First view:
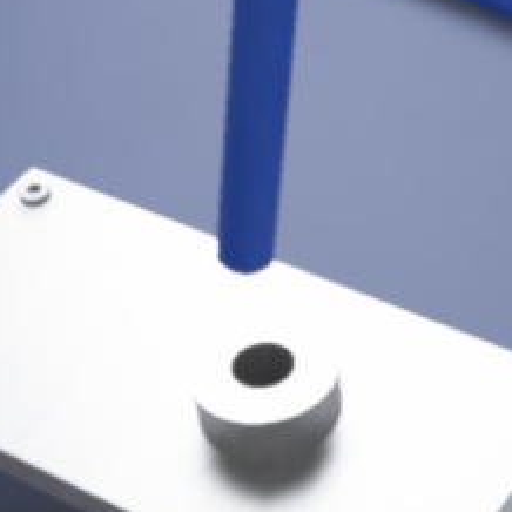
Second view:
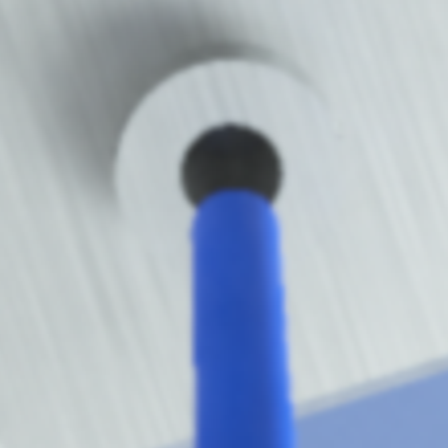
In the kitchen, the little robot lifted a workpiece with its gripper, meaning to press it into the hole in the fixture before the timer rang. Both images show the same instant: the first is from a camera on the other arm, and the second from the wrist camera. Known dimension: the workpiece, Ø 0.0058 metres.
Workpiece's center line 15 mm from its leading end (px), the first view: (254, 131)
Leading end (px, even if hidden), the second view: (235, 225)
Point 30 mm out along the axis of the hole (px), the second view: (241, 291)
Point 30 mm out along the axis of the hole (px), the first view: (223, 141)
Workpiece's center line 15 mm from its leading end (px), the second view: (240, 343)
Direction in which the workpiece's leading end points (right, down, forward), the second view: [0.00, -0.38, 0.93]
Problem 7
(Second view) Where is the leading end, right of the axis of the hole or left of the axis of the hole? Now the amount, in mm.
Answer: 0.1 mm left
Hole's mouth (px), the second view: (231, 174)
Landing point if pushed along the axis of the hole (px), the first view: (262, 365)
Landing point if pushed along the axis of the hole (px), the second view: (230, 172)
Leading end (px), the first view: (244, 264)
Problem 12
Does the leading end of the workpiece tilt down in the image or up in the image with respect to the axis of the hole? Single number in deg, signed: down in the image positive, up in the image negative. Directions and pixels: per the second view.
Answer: -14
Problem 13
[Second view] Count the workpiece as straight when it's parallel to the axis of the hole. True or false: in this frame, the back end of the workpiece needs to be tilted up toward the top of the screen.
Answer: True
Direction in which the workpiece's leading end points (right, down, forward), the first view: [-0.12, 0.79, 0.61]
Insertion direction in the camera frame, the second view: [0.00, -0.15, 0.99]
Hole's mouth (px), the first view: (263, 364)
